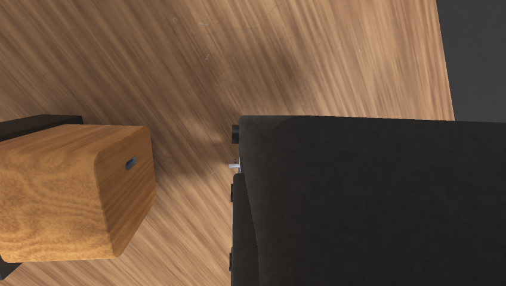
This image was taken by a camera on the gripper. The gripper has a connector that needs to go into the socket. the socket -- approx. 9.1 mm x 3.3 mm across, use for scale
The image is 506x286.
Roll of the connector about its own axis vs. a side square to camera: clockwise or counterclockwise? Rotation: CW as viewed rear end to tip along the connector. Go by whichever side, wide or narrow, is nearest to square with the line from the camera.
counterclockwise
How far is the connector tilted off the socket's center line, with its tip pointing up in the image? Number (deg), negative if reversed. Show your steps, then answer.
Tip at (228,163)
10 mm back along its center line: (248,162)
If it were straight, that would be at (248,163)
The difference has a component of 0.9 px up in the image
At about 2.02 px/mm, that's 0.9 / 2.02 = 0.4 mm
Its rear end leans asin(0.4 / 10) = 2° that way, so its tip points down in the image
Answer: -2
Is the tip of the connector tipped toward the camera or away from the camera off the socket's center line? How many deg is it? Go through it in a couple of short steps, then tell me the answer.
If it were straight, the connector would be seen about 89° from end-on
It's seen about 88° from end-on
Its rear end leans 89 - 88 = 1° toward the camera, so its tip points away from the camera
Answer: away, 1 degree
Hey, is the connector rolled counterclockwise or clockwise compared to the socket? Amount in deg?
clockwise, 2 degrees
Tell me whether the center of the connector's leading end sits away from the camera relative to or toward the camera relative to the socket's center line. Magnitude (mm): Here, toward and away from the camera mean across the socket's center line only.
away, 9.2 mm
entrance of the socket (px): (131,163)
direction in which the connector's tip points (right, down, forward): [-1.00, 0.03, -0.10]
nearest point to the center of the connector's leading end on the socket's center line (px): (228,163)
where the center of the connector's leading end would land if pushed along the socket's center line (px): (141,162)
